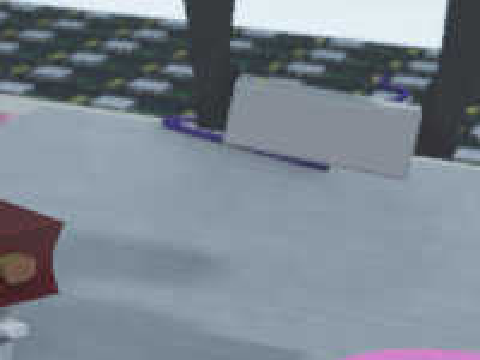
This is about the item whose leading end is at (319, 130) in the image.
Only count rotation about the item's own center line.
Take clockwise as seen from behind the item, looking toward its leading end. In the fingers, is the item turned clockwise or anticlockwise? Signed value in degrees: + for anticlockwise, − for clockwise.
5
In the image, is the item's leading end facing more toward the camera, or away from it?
Toward
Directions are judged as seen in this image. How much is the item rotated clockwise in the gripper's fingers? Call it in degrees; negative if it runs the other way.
5
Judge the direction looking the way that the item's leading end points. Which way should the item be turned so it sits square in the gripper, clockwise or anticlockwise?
Clockwise
